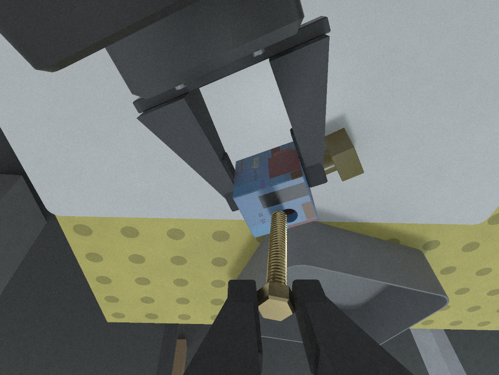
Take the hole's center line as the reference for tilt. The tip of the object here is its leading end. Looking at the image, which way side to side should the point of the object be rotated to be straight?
Left

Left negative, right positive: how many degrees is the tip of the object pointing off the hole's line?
5°

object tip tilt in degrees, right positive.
5

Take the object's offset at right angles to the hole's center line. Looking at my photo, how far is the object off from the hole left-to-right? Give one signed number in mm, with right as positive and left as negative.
-4.7 mm

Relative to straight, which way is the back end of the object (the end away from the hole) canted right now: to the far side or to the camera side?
Camera side

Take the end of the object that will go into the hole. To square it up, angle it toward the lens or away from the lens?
Toward the lens

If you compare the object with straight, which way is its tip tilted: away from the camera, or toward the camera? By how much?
Away from the camera, 4 degrees
